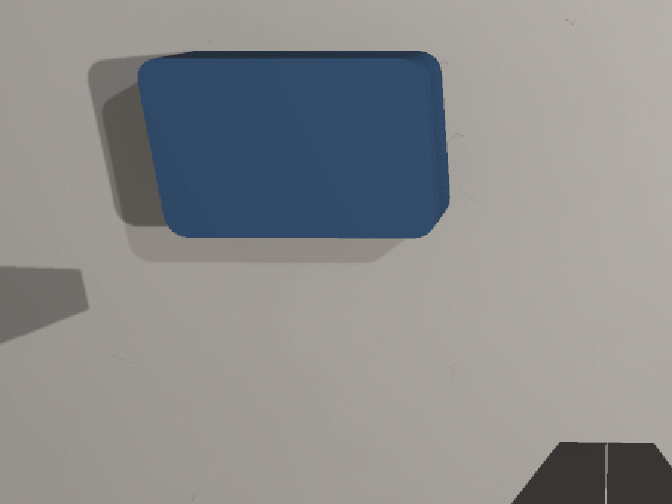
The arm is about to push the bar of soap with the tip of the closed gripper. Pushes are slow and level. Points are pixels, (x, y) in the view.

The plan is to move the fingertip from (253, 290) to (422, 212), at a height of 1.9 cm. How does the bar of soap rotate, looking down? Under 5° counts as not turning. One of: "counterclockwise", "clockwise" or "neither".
counterclockwise
